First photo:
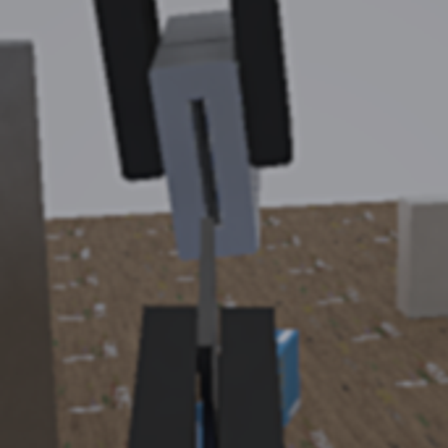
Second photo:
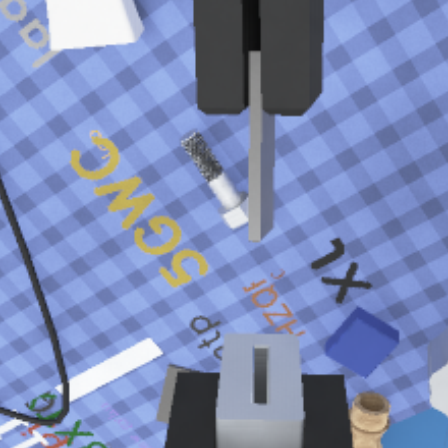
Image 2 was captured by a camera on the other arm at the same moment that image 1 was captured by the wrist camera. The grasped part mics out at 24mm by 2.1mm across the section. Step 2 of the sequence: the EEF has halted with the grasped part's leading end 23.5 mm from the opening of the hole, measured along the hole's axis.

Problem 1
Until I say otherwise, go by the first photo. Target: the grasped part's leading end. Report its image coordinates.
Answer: (209, 275)
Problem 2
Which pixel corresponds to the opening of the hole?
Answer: (206, 164)
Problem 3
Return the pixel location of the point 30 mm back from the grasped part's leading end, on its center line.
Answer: (207, 397)
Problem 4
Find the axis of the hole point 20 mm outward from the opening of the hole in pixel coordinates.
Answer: (200, 207)
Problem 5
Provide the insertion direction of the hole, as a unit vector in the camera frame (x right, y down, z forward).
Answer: [0.01, -0.46, 0.89]
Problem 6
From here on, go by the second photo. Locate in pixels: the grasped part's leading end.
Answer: (261, 234)
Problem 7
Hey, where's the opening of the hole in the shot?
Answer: (260, 372)
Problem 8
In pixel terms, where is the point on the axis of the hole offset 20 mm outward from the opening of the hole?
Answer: (262, 272)
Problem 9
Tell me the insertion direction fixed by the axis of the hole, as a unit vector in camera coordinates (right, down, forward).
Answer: [-0.02, 0.90, 0.43]
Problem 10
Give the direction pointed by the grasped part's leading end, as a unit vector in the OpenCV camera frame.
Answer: [-0.01, 0.97, 0.24]
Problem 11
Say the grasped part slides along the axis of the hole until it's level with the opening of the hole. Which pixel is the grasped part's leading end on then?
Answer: (259, 348)
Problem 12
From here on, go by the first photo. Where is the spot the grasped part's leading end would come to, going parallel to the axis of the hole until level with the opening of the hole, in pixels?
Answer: (215, 219)
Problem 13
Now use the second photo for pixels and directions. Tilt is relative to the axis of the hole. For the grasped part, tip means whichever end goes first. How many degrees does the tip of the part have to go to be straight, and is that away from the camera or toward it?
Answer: 11.2°, away from the camera
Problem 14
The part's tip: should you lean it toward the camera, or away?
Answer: away
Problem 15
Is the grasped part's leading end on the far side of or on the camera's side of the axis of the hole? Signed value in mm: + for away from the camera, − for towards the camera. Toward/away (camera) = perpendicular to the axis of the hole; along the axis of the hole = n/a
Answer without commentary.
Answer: +10.9
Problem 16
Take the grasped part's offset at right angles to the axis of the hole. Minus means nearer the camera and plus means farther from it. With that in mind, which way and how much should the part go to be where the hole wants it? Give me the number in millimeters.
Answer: -10.9 mm
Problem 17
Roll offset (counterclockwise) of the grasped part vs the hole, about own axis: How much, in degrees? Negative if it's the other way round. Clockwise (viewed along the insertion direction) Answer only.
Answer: -6.1
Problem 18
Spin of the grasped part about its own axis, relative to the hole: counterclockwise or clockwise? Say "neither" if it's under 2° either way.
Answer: clockwise
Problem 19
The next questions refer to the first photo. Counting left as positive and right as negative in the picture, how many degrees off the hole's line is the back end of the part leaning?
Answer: -3.1°
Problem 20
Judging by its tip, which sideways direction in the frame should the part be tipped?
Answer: Right
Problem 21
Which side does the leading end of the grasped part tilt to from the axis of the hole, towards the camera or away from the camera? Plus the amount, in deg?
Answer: towards, 10.8°
